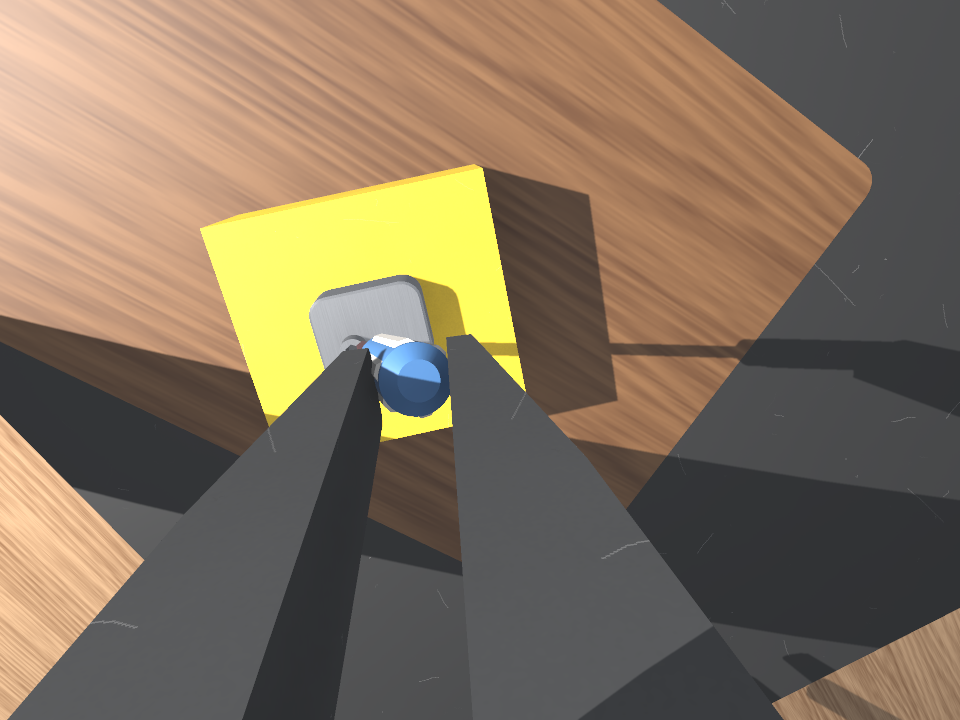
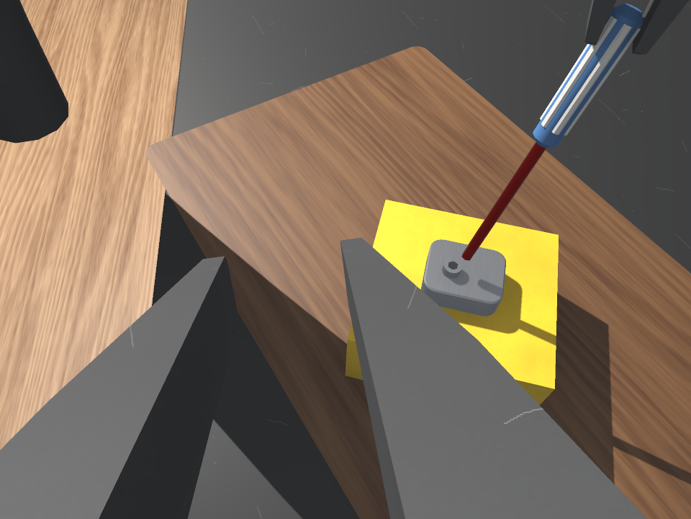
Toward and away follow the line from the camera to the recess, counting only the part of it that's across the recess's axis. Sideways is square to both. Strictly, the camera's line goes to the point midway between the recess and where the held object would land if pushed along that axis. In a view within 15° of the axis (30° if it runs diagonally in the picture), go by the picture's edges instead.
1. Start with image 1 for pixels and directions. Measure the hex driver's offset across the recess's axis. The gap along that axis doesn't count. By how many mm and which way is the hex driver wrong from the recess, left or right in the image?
4 mm right

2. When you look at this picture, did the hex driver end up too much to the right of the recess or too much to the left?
right

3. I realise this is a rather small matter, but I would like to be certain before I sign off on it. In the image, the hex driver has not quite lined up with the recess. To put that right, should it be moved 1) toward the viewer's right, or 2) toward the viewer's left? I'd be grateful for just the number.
2

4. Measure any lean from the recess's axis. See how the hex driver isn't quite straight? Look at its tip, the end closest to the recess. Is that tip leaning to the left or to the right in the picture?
Left

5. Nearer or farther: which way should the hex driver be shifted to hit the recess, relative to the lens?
Farther

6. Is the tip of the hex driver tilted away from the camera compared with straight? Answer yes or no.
yes
